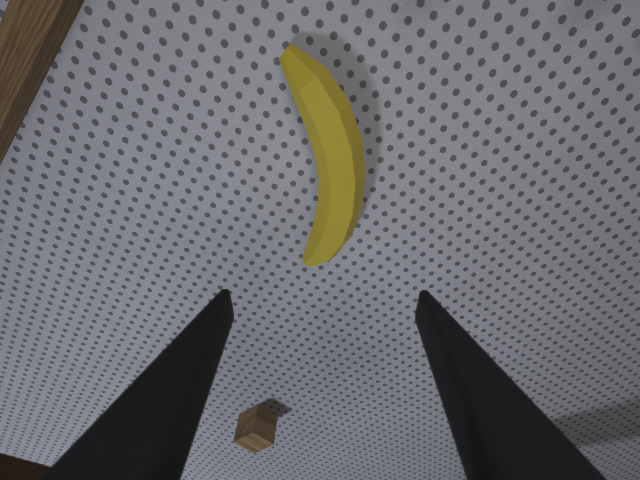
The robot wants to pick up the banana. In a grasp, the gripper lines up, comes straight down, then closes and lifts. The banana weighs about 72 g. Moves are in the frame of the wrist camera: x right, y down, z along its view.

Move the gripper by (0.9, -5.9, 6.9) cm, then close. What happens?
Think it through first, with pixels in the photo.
Open fingertips: (277, 185) and (398, 185)
Their height above the table: 3.0 cm
Way in: clear.
Between the pads: nothing. They close 0.3 cm short of it.
Answer: The fingers miss it, and close on air.
